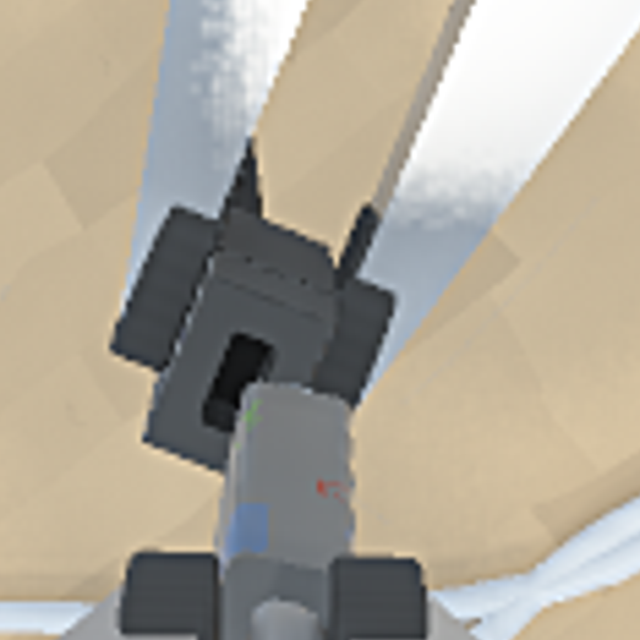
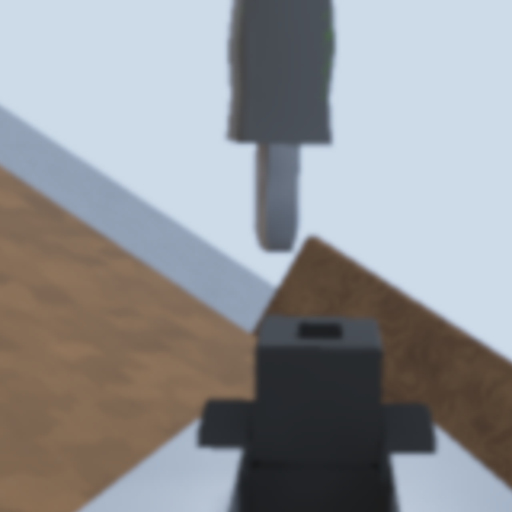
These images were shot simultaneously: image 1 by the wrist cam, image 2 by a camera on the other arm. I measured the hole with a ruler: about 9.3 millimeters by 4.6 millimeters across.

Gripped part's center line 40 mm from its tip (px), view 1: (277, 585)
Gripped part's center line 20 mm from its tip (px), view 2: (280, 42)

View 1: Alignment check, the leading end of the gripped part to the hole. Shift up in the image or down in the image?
Up

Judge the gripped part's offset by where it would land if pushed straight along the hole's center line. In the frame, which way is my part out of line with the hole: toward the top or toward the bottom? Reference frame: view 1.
bottom
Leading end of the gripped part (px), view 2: (274, 249)
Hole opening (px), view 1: (238, 384)

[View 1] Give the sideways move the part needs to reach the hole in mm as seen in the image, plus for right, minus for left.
-4 mm

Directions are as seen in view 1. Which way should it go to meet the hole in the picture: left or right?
Left
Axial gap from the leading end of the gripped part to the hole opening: 8 mm

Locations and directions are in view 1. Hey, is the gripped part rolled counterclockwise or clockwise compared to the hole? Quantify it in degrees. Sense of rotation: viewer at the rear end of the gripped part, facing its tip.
Counterclockwise, 10 deg

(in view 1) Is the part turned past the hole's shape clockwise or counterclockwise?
counterclockwise
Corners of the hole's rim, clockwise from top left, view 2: (298, 322), (341, 323), (342, 340), (296, 338)

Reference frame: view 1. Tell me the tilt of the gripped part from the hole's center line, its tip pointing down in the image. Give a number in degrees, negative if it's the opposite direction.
-1

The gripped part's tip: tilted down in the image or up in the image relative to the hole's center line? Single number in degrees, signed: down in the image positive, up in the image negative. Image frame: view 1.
-1
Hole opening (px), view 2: (319, 330)
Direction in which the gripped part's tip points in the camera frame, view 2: [-0.03, 0.97, 0.22]
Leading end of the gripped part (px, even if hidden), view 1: (287, 424)
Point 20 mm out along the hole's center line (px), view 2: (324, 130)
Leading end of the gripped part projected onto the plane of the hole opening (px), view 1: (287, 399)
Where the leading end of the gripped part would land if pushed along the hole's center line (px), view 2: (273, 330)
